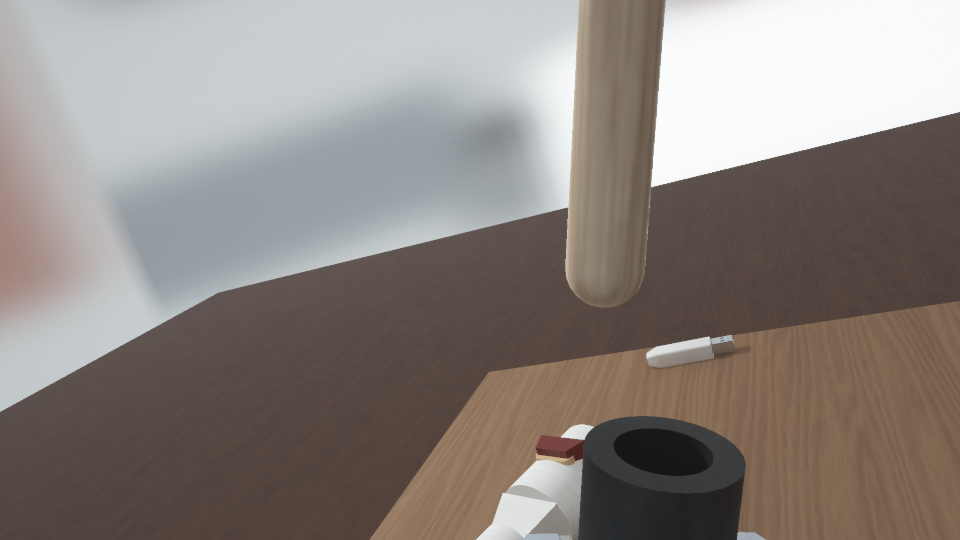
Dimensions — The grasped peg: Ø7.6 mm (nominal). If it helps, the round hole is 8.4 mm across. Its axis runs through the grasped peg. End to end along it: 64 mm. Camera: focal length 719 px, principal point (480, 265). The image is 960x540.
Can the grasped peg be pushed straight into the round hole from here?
No. Move the grasped peg 6 mm to the right and 10 mm nearer to the camera. Then guide it straight in.
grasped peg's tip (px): (602, 305)
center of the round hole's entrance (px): (662, 450)
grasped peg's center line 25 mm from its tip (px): (619, 38)
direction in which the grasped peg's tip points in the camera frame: [-0.02, 0.97, 0.24]
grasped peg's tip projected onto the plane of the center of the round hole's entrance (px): (596, 396)
